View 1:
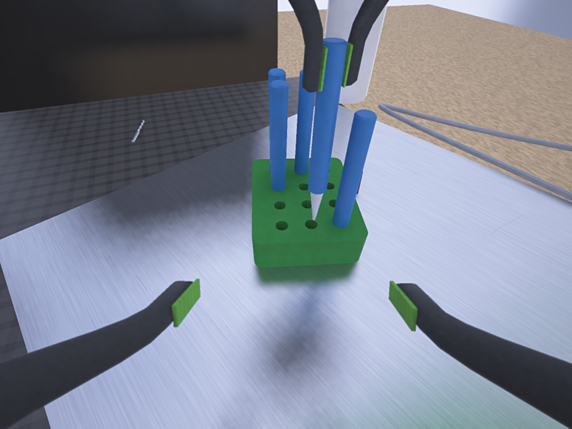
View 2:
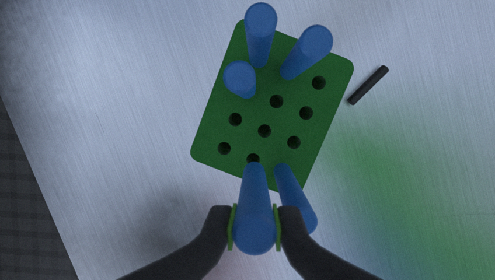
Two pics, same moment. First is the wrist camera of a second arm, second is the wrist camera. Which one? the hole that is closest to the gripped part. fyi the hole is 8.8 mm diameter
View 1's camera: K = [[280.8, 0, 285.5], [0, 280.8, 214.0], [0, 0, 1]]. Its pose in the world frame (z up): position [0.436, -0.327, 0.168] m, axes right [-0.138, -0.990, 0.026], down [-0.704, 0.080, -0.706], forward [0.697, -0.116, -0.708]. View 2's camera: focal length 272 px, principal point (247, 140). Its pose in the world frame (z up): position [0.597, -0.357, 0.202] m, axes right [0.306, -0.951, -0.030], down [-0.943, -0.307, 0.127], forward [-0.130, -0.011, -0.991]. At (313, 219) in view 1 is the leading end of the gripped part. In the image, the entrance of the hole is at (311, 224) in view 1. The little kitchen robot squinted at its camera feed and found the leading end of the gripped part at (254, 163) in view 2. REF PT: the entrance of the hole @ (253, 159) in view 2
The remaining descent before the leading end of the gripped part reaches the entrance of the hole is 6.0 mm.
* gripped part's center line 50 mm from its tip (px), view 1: (321, 153)

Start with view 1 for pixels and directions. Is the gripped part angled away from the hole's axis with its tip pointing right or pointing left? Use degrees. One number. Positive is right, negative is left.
1.0

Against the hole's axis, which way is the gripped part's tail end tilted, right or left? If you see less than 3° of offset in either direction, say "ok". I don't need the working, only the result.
ok
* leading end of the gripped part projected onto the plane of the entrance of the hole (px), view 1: (313, 225)
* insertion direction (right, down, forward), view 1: [-0.03, 0.71, 0.71]
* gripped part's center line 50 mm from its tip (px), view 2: (254, 183)

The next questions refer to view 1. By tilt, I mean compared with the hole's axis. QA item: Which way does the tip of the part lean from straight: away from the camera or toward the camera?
The tip leans 2.2° toward the camera.

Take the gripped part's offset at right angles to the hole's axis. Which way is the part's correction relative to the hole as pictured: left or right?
Left

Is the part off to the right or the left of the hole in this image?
The right
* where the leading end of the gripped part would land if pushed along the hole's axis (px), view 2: (254, 161)
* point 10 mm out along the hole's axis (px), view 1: (312, 214)
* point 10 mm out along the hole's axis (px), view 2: (252, 163)
